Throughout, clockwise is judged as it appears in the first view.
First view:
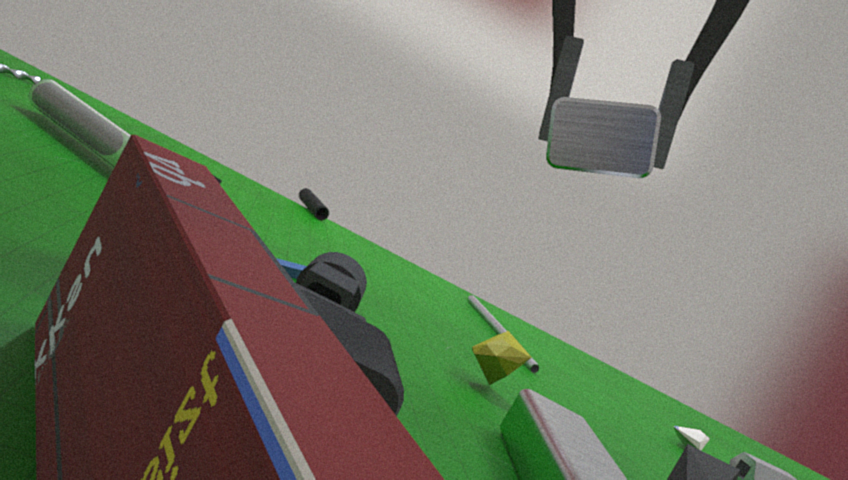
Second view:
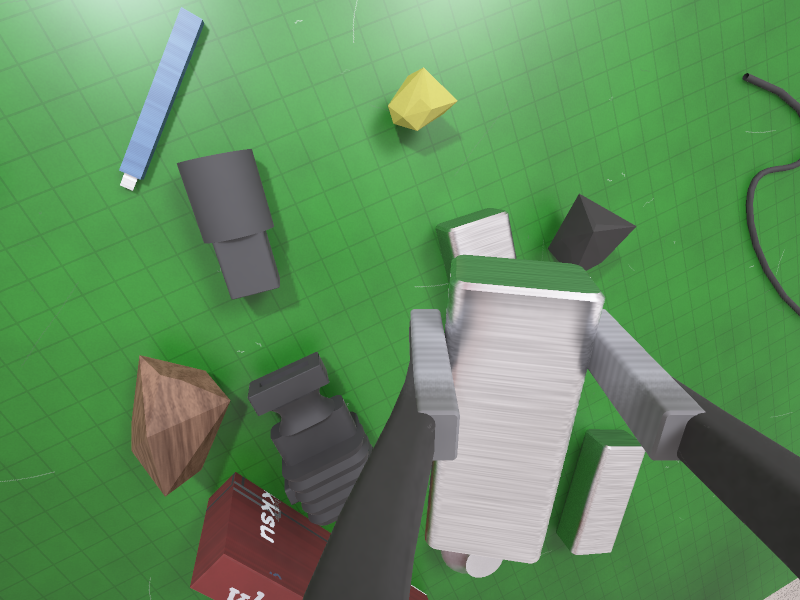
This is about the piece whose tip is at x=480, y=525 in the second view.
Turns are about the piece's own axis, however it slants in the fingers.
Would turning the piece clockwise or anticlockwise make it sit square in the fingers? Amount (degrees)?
Clockwise, 7.4°
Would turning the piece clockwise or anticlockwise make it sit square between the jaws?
Clockwise
